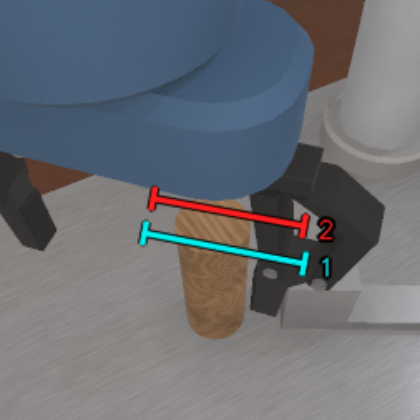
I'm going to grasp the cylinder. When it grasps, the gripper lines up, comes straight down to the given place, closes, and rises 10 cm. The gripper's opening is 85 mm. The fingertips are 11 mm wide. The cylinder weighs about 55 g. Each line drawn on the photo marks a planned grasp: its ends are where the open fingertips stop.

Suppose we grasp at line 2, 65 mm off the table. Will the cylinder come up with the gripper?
No
